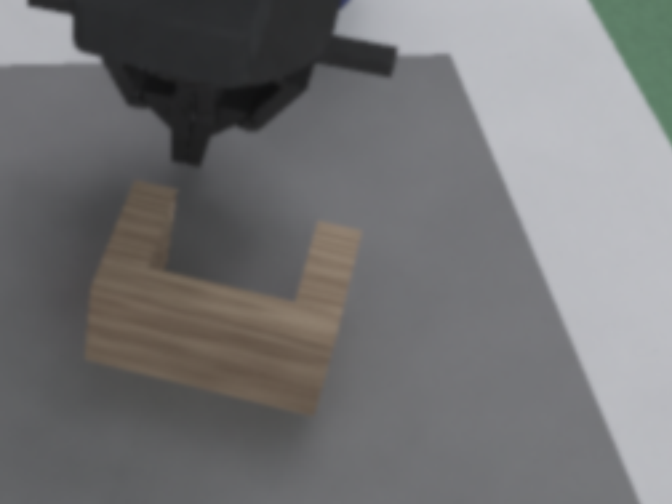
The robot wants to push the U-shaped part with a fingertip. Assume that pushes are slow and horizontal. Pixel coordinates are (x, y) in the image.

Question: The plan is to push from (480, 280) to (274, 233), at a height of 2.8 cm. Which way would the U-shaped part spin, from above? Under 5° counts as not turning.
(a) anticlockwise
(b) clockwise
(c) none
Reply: a
